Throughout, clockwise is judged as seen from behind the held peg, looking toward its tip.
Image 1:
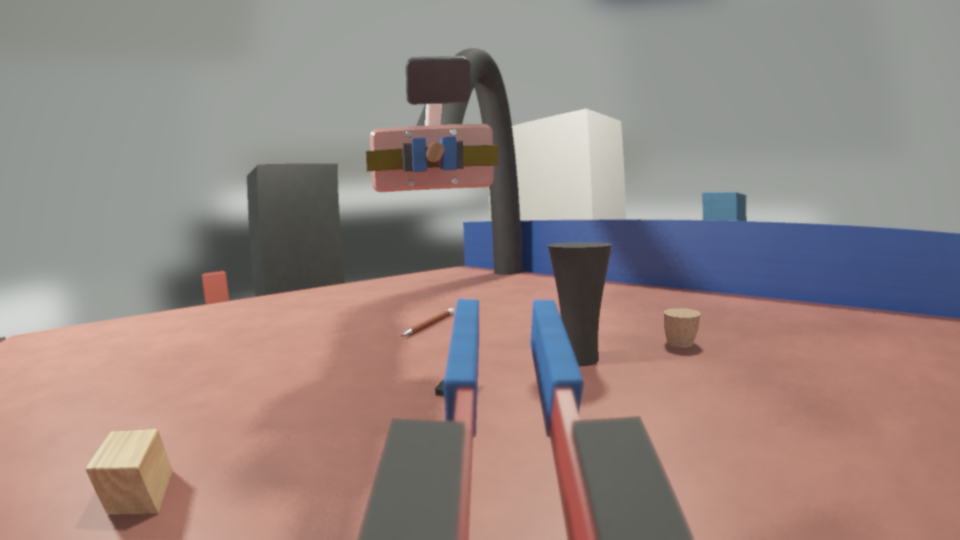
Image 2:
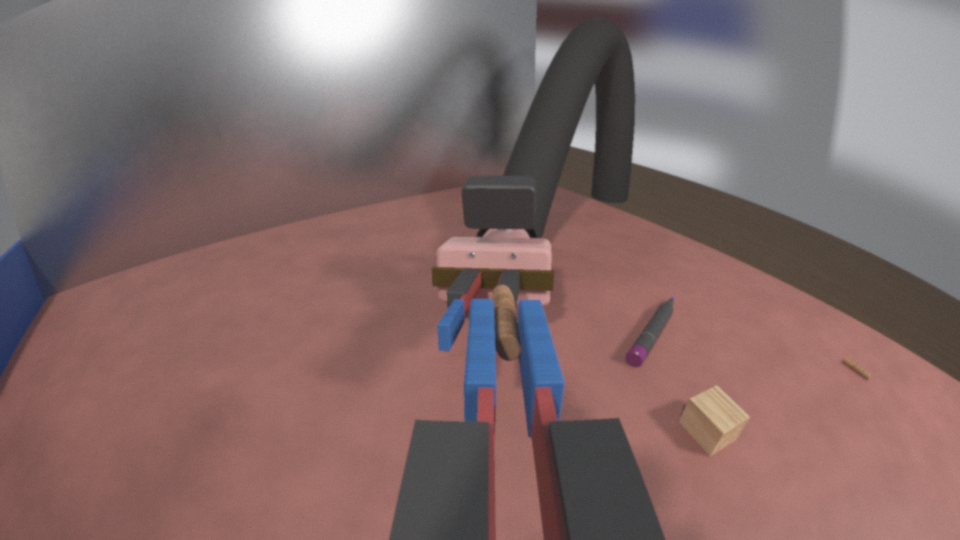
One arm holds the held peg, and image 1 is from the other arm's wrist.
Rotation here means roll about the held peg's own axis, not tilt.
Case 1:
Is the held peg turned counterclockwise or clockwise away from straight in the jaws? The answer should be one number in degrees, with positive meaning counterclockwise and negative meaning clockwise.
+25
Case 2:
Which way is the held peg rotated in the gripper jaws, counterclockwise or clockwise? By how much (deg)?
counterclockwise, 25 degrees
